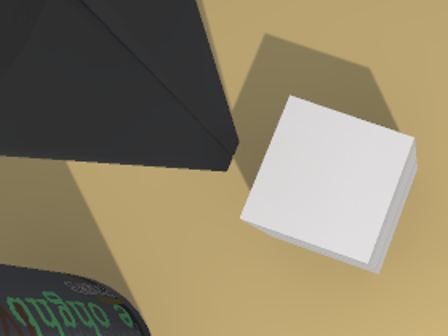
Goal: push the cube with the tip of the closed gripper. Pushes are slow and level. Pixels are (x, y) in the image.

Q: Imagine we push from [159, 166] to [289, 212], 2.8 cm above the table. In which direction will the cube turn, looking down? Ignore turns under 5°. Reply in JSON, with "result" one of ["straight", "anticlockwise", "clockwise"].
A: {"result": "anticlockwise"}
